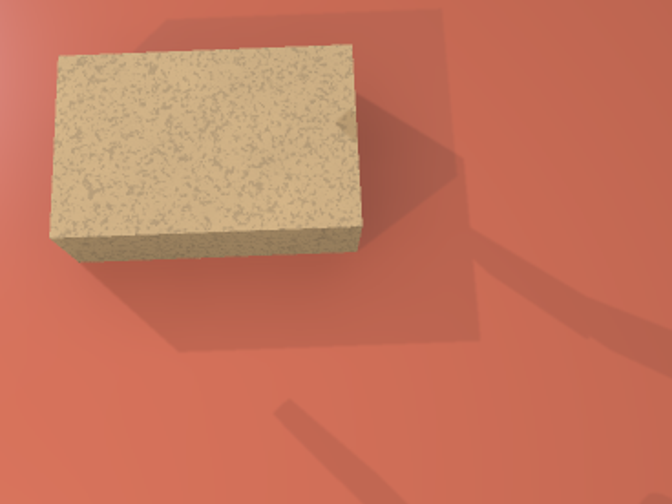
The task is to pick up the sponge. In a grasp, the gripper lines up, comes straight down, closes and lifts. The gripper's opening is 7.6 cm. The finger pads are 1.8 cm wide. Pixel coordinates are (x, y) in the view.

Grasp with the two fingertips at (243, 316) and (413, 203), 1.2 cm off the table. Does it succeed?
No
